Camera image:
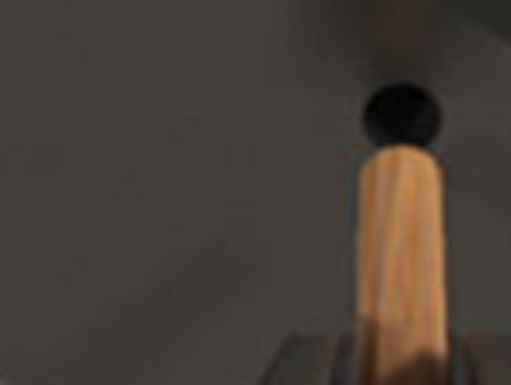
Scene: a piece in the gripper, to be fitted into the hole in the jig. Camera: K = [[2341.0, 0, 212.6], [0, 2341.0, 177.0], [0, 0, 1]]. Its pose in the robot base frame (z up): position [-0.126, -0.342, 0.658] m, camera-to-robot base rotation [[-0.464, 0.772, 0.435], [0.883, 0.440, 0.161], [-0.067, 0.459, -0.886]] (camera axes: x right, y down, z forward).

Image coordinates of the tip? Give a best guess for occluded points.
(400, 175)

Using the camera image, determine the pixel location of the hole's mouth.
(401, 119)

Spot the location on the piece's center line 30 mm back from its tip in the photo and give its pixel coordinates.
(401, 379)

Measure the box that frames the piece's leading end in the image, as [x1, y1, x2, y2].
[371, 150, 429, 198]

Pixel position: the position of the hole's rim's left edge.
(361, 120)

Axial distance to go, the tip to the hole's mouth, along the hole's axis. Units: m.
0.0100 m

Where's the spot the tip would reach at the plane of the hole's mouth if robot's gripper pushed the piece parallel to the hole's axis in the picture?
(399, 126)

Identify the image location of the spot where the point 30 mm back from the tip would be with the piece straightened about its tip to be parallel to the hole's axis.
(401, 346)

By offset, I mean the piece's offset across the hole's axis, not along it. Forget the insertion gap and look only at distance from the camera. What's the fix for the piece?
Move it toward the camera.

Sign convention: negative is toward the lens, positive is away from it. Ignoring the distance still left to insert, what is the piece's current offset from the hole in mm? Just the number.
0.8

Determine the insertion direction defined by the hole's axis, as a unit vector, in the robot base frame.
[0.00, 0.00, -1.00]

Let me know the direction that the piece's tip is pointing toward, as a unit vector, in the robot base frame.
[-0.09, -0.05, -0.99]

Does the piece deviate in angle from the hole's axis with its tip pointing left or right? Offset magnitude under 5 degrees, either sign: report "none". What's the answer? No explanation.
none

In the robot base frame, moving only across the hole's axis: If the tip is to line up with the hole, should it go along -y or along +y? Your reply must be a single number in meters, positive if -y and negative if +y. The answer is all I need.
0.0002

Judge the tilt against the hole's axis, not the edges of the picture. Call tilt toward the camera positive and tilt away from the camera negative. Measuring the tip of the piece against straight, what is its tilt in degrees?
+6°
